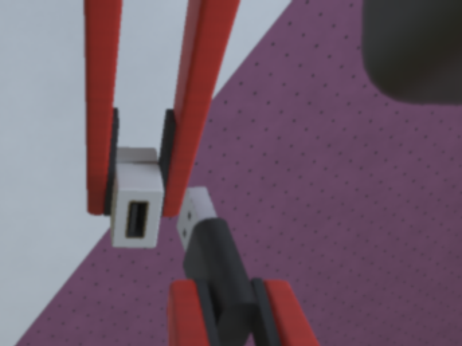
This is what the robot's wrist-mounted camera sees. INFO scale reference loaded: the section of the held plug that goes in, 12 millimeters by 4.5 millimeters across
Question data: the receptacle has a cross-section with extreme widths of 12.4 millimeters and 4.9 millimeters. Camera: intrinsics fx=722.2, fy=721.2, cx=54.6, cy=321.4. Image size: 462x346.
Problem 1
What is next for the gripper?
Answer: Swing the held plug's tail end 6° left and 9° closer to the camera, pivoting on its tip. Move the held plug 13.8 mm left and 23.9 mm farther from the camera. Then push it straight in.
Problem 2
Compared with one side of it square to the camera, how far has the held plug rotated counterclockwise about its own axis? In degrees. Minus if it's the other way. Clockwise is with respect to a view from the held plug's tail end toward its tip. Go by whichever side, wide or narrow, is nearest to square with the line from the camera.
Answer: -25
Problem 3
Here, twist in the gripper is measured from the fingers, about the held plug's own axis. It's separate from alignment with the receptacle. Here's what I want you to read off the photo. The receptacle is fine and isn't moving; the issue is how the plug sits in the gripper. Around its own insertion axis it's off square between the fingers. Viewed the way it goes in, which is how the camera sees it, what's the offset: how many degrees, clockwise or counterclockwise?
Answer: 4 degrees clockwise
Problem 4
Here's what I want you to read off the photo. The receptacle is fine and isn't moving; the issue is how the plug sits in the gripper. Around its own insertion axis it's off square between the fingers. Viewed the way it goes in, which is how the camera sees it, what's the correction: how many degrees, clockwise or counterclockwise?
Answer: 4 degrees counterclockwise
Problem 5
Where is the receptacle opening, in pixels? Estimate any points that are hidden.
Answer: (136,219)
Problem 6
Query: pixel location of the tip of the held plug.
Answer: (190,206)
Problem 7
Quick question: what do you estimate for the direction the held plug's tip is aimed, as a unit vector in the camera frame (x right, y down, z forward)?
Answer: [-0.13, -0.78, 0.61]
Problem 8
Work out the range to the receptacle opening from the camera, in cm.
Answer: 20.9 cm
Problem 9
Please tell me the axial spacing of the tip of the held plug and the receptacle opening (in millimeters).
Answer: 30.9 mm
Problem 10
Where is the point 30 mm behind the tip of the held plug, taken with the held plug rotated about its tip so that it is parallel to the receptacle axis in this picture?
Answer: (209,294)
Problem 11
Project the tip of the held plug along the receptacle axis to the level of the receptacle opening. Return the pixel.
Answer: (176,137)
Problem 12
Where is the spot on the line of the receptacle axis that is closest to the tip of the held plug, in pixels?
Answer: (145,292)
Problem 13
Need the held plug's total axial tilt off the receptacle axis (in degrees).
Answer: 11°
